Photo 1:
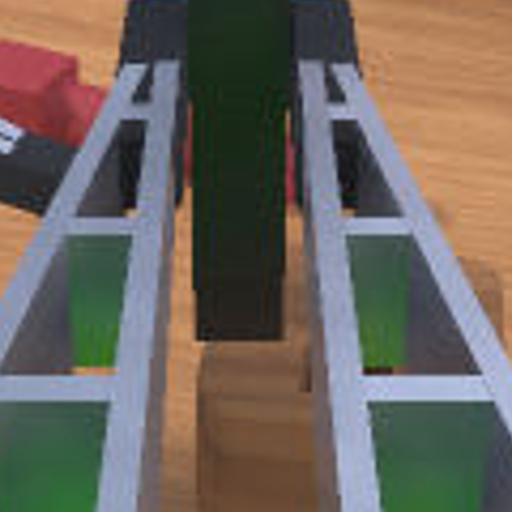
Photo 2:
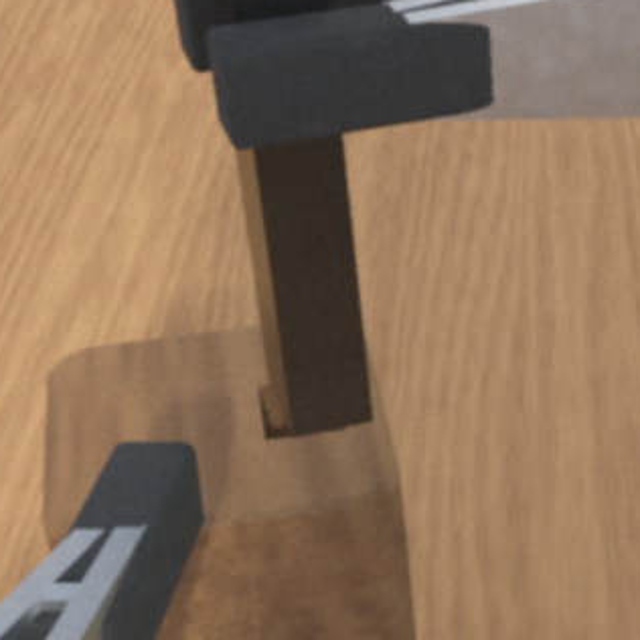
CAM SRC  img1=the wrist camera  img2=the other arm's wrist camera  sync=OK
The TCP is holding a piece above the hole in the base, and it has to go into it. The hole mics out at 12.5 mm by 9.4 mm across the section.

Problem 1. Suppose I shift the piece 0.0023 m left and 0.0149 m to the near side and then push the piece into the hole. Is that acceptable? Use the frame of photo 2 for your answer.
Not yet. That move goes the wrong way. Roll the piece 8° clockwise, as seen from its rear end. Shift the piece 0.0023 m left and 0.0149 m to the far side. Then slide it straight in.
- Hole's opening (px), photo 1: (346, 372)
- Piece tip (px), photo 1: (238, 318)
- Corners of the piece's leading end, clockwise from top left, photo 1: (195, 297), (281, 297), (283, 340), (194, 340)
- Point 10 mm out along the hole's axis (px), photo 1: (349, 316)
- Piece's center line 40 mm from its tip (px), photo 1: (238, 63)
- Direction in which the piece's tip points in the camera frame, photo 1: [0.00, 0.87, 0.49]
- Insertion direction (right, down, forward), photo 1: [0.00, 0.87, 0.49]
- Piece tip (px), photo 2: (320, 402)
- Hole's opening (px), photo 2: (300, 407)
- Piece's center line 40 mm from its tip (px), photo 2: (276, 51)
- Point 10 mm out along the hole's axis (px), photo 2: (290, 334)
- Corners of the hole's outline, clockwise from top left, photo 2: (257, 386), (334, 376), (345, 429), (264, 440)
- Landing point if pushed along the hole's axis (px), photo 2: (329, 473)
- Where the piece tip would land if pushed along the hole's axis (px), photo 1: (238, 371)
